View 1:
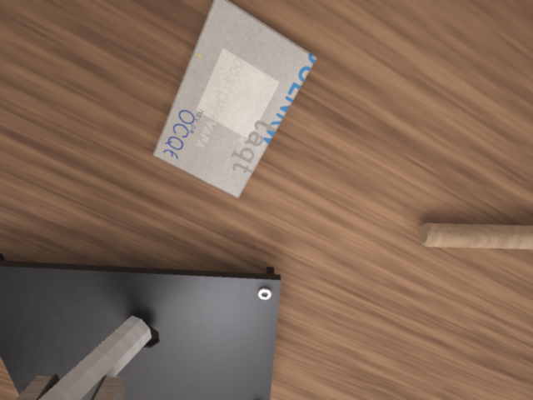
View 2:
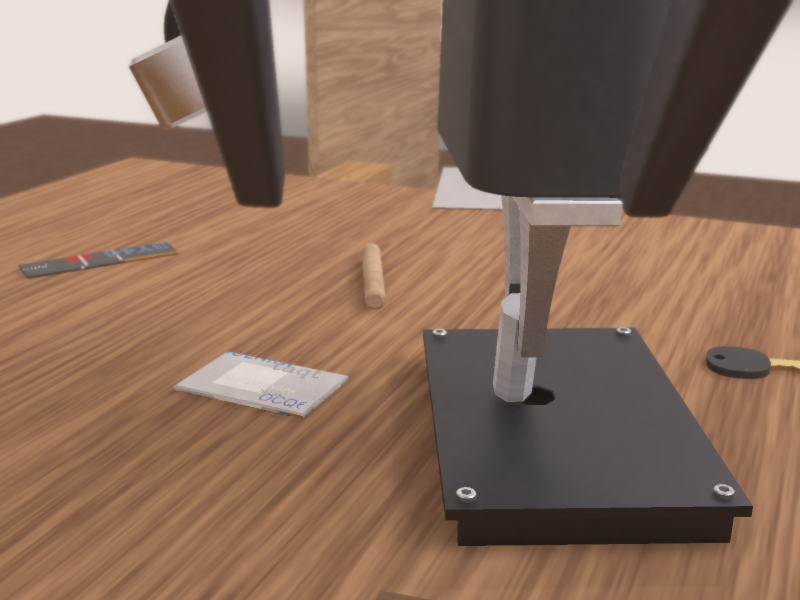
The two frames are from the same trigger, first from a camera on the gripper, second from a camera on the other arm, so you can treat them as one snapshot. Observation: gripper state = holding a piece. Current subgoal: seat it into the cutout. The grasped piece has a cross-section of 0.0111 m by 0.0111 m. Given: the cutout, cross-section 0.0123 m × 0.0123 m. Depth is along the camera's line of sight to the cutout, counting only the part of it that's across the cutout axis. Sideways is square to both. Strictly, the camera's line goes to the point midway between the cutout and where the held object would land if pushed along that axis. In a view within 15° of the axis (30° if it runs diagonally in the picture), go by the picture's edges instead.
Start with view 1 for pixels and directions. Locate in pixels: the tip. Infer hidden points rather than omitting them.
(139, 328)
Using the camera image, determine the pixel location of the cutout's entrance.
(142, 335)
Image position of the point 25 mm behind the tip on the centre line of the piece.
(77, 389)
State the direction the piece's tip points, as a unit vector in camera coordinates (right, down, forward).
[0.38, -0.36, 0.86]
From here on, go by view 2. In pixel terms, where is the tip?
(512, 388)
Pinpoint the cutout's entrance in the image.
(533, 395)
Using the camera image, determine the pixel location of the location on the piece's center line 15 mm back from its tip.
(516, 353)
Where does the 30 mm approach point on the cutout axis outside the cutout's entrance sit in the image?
(538, 303)
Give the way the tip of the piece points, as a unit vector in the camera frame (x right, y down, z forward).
[0.00, 0.74, 0.67]
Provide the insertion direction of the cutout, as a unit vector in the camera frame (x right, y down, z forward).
[0.00, 0.93, 0.36]
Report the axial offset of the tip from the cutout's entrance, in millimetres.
2.2 mm
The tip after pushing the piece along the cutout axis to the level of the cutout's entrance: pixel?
(511, 394)
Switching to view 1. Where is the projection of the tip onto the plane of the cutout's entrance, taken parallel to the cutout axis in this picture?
(141, 323)
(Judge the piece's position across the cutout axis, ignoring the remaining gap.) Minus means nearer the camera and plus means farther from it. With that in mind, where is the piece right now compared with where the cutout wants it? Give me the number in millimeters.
-6.1 mm
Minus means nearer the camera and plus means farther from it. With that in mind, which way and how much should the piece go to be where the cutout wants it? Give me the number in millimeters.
+6.1 mm
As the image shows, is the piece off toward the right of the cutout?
No
